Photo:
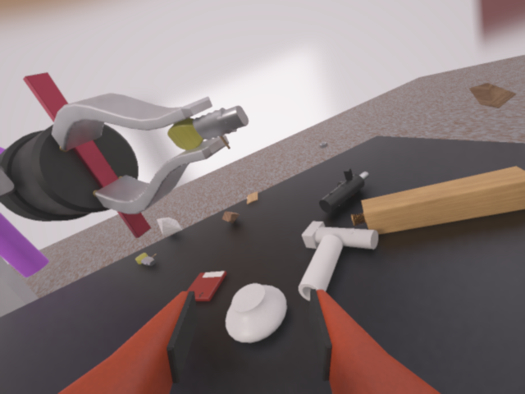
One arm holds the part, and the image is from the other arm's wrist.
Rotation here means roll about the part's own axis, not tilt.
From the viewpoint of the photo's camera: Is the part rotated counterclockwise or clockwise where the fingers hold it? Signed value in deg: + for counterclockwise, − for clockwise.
16
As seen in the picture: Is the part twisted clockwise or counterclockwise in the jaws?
counterclockwise
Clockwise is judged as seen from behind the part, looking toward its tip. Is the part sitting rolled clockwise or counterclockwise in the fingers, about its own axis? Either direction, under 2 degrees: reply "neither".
clockwise
